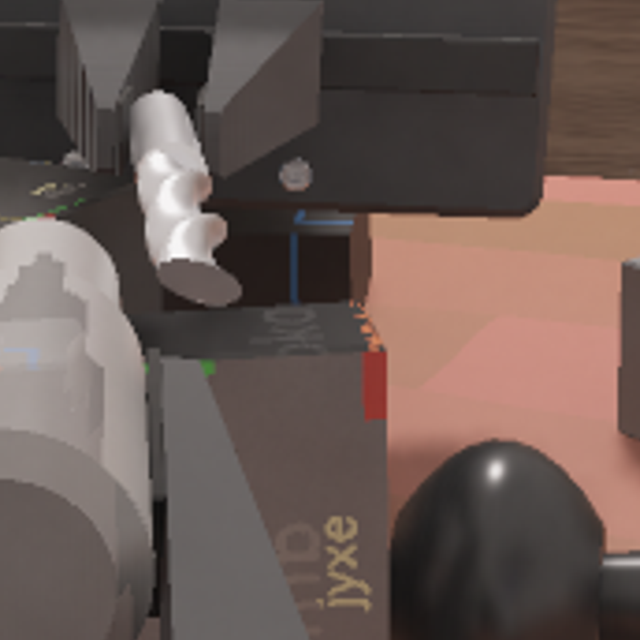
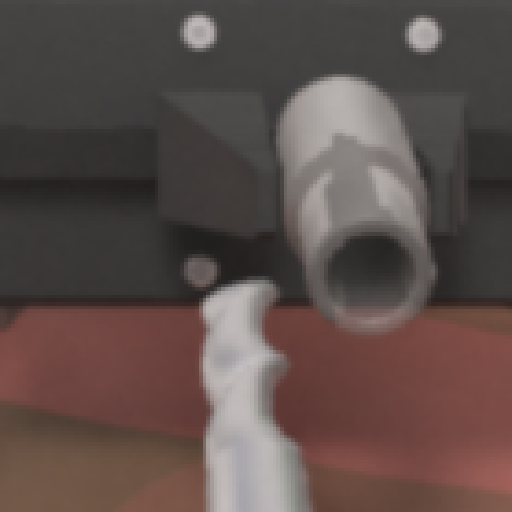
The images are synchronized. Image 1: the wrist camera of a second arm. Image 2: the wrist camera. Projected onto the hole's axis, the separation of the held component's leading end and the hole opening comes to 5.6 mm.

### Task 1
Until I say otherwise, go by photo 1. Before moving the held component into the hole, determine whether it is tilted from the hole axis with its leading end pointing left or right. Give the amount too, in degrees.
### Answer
Right, 1.4°

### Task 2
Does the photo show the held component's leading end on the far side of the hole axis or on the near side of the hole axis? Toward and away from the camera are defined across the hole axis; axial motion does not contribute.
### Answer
Far side

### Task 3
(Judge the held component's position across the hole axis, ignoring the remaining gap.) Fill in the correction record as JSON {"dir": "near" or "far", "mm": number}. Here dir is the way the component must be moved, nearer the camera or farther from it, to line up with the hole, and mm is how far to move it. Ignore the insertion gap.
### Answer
{"dir": "near", "mm": 0.7}

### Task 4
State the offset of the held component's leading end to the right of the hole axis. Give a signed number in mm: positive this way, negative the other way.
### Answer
11.6
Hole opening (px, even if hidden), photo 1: [41, 294]
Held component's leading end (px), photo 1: [198, 281]
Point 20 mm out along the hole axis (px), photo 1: [50, 228]
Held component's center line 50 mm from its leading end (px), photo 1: [165, 151]
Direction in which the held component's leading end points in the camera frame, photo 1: [0.02, 0.25, -0.97]
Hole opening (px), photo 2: [370, 277]
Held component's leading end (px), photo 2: [240, 301]
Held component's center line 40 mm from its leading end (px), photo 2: [258, 501]
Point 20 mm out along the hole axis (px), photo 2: [388, 358]
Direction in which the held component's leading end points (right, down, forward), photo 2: [-0.09, -0.40, 0.91]
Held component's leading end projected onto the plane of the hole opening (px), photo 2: [239, 280]
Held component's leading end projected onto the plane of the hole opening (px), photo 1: [202, 301]

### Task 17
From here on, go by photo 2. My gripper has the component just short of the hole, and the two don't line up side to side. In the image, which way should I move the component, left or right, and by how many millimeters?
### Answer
Right, 11.6 mm

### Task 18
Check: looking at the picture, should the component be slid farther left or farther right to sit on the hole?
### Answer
Farther right

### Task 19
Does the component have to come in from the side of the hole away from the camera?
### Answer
No

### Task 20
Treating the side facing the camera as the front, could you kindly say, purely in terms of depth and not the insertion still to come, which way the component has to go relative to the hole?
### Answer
Toward the back
